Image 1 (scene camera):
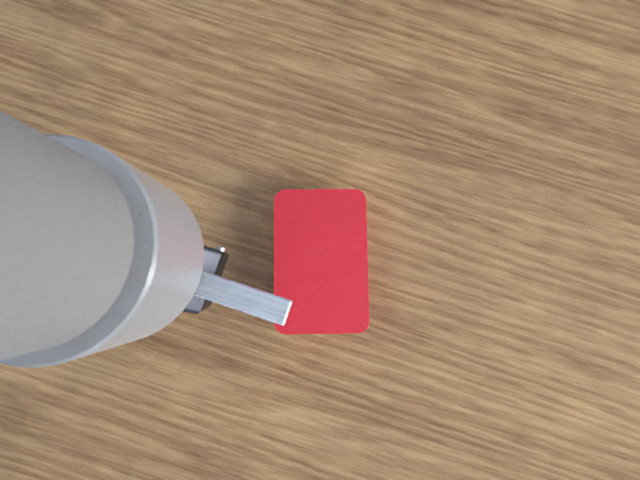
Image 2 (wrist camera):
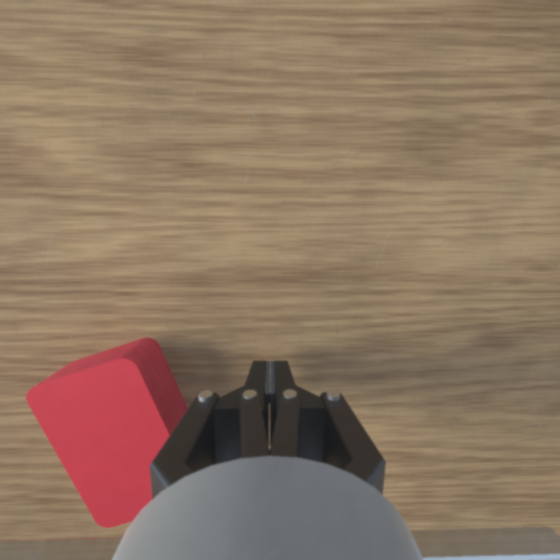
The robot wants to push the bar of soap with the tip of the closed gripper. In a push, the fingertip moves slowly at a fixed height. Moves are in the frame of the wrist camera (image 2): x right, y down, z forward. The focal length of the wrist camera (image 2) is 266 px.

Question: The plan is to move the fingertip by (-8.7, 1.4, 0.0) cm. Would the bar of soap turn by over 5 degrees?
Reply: Yes.

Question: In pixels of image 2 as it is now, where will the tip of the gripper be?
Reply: (83, 413)

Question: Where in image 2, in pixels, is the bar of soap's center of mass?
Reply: (128, 429)

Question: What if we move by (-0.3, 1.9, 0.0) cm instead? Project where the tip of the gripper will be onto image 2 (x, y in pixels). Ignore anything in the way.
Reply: (263, 424)

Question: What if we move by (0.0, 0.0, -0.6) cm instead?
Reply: (269, 388)

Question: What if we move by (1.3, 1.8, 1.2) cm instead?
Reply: (296, 409)
